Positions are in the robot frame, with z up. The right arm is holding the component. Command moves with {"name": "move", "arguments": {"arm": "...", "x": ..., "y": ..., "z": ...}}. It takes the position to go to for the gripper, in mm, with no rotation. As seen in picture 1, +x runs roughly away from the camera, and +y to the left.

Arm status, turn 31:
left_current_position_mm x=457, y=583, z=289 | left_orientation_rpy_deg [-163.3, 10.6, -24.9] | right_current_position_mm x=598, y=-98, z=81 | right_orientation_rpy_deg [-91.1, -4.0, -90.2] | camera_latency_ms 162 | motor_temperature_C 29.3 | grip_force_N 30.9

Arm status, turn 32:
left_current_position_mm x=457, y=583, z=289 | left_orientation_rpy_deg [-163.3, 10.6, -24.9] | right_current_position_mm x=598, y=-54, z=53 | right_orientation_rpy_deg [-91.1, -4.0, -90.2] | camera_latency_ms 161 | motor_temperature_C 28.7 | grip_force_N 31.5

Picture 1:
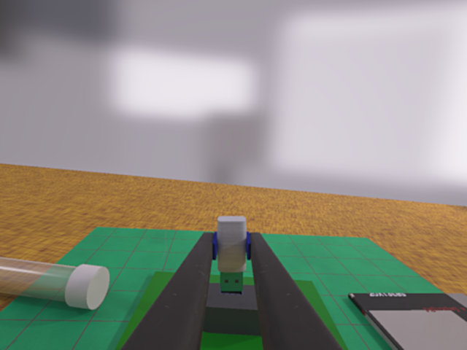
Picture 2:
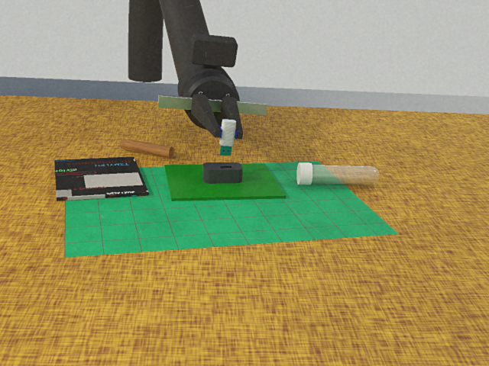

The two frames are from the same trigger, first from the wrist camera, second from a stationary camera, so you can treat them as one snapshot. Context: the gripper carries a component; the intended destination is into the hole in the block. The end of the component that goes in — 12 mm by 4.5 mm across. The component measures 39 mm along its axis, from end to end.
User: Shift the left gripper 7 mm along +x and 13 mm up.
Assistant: {"name": "move", "arguments": {"arm": "left", "x": 464, "y": 583, "z": 302}}

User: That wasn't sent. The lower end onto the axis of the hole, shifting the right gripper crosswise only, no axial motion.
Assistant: {"name": "move", "arguments": {"arm": "right", "x": 611, "y": -55, "z": 53}}
